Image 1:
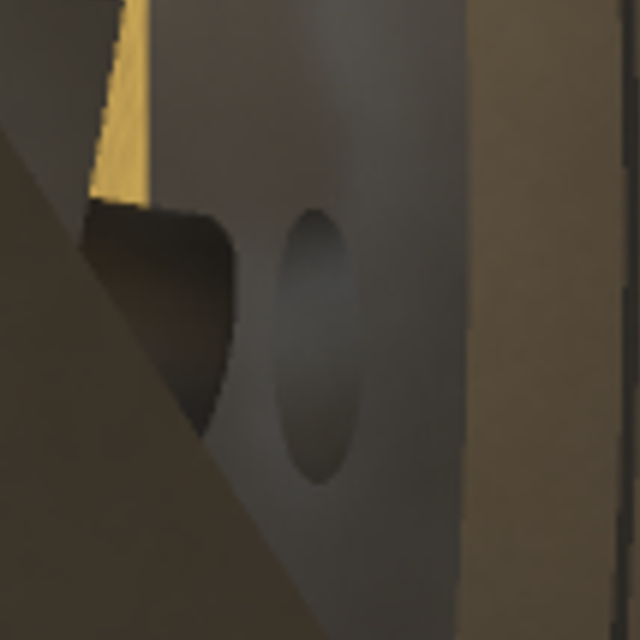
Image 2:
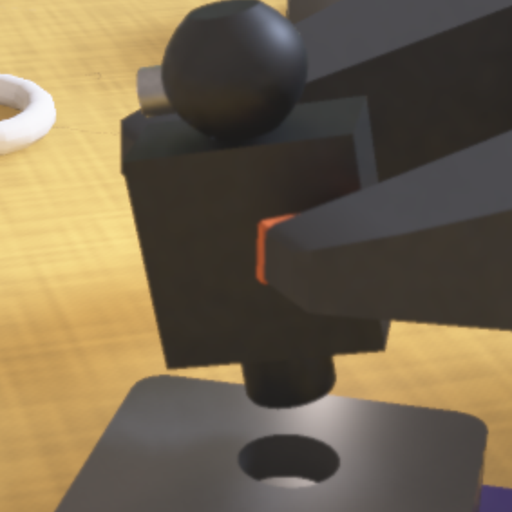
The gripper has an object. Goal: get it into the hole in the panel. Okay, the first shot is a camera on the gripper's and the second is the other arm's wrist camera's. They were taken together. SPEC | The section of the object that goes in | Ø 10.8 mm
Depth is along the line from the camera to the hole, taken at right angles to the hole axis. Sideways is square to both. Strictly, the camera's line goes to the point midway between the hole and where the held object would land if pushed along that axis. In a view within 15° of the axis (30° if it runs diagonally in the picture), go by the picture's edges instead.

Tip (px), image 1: (191, 348)
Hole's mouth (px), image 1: (314, 346)
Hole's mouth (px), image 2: (288, 459)
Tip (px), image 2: (291, 388)
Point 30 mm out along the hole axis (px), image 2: (297, 221)
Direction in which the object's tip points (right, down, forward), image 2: [0.19, 0.87, 0.45]
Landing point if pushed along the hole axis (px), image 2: (289, 438)
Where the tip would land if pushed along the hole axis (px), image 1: (353, 337)
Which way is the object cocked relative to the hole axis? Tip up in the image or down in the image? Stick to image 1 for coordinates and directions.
Down
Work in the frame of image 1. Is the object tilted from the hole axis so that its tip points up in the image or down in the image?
Down
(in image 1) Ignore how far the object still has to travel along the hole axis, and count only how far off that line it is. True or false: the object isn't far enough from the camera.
True
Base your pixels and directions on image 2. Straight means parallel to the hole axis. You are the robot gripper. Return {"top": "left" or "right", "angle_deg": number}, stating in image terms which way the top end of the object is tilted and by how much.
{"top": "left", "angle_deg": 11}
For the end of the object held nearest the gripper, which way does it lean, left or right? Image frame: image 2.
left
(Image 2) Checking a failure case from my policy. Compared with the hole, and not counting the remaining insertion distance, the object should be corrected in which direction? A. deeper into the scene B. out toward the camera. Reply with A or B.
B
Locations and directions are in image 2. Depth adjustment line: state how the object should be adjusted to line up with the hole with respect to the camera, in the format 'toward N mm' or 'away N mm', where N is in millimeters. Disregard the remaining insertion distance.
toward 5.0 mm
